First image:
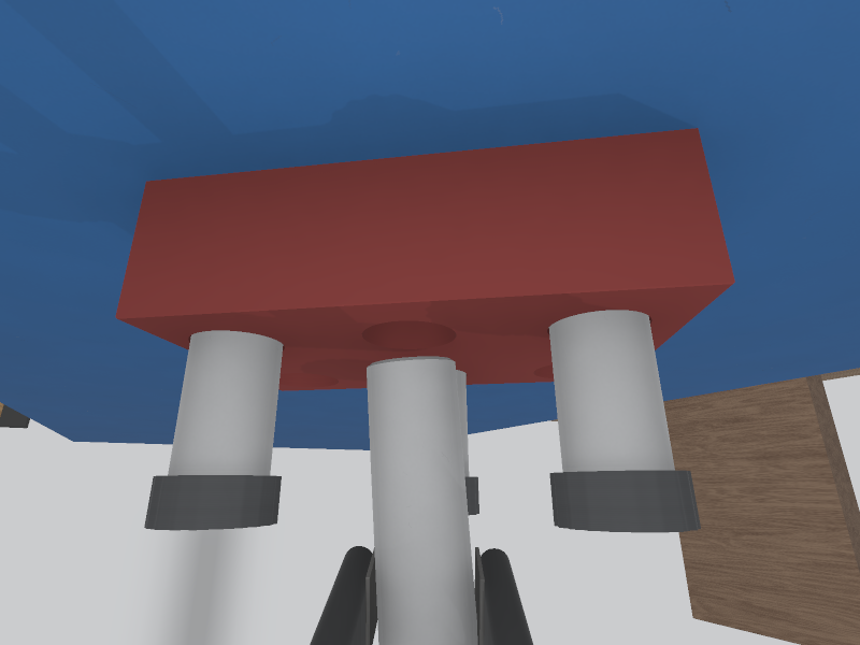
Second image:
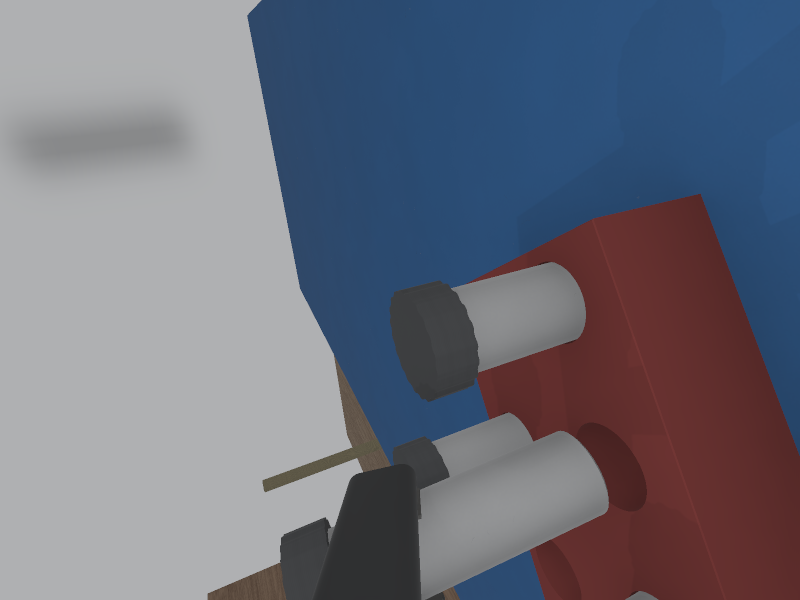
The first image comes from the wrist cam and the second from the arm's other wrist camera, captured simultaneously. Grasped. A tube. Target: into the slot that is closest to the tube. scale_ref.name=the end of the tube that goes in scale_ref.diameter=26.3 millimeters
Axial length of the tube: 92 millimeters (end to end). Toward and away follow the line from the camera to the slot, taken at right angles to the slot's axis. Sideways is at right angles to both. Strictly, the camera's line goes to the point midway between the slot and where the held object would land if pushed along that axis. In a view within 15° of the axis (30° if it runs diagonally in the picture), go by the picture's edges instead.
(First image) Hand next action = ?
Tilt the tube's back end 4 degrees to the left and 7 degrees nearer to the camera, pivoting on its tip. Shift the tube 4.5 mm nearer to the camera. Then slide it straight in.
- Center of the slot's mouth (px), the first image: [409, 336]
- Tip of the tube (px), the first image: [410, 362]
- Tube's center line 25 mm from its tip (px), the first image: [416, 449]
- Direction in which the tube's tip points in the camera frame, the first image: [-0.07, -0.98, 0.21]
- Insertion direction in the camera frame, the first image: [-0.01, -0.94, 0.33]
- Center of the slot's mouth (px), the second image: [608, 465]
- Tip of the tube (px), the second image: [581, 470]
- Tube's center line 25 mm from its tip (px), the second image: [511, 501]
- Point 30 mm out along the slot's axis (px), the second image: [529, 503]
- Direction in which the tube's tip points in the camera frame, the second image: [0.93, -0.31, 0.20]
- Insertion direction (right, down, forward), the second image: [0.92, -0.24, 0.32]
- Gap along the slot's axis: 6.7 mm
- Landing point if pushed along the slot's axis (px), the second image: [597, 462]
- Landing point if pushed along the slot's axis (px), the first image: [410, 340]

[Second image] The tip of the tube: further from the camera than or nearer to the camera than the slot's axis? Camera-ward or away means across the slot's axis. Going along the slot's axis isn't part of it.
Further
